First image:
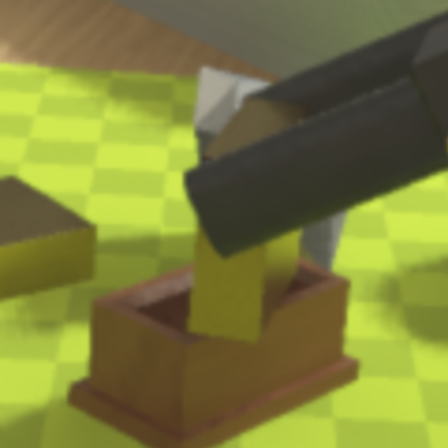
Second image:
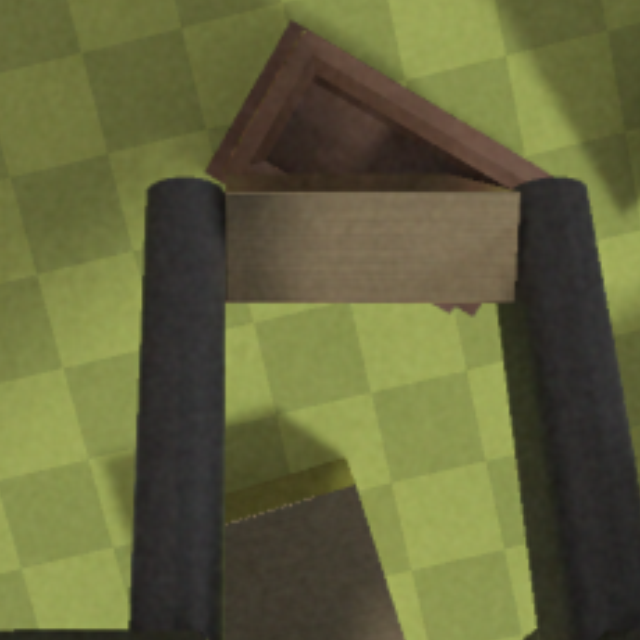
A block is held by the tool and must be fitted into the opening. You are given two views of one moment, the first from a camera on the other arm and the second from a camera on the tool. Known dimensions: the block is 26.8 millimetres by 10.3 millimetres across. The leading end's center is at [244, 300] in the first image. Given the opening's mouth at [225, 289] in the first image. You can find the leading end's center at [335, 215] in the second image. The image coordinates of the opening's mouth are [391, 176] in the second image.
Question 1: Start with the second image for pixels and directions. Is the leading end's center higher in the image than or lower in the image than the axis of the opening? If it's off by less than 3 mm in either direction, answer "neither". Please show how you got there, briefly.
Leading end at [335, 215], opening at [391, 176]
Gap along the axis ≈ 2.1 mm
Pushed straight in, it lands at [333, 213]
Its miss has a component of 37.4 px down in the image
Scale that way ≈ 8.02 px/mm
Offset = 37.4 / 8.02 = 4.7 mm
So: lower
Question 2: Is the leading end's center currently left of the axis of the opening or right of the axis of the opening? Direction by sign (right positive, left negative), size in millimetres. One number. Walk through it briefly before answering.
Leading end at [335, 215], opening at [391, 176]
Gap along the axis ≈ 2.1 mm
Pushed straight in, it lands at [333, 213]
Its miss has a component of 57.1 px left
Scale that way ≈ 8.03 px/mm
Offset = 57.1 / 8.03 = 7.1 mm
So: -7.1
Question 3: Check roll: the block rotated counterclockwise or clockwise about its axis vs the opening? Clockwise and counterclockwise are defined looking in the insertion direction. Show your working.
Across its leading end, its midline runs from [334, 256] to [336, 173]
Matched to the opening, that would run from [314, 251] to [357, 179]
So it's rolled about 30° counterclockwise
So: counterclockwise
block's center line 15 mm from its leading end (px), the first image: [252, 208]
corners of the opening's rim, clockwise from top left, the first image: [128, 301], [259, 253], [316, 278], [187, 329]
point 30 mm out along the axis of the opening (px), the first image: [238, 106]
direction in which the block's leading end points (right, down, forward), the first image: [-0.11, 0.94, 0.33]
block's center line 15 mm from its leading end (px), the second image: [352, 231]
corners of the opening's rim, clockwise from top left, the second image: [316, 73], [516, 191], [463, 276], [265, 161]
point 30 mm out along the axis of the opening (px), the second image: [453, 196]
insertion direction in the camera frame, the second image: [0.00, -0.14, 0.99]
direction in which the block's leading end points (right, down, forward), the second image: [0.00, -0.15, 0.99]
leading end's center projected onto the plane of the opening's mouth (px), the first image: [243, 312]
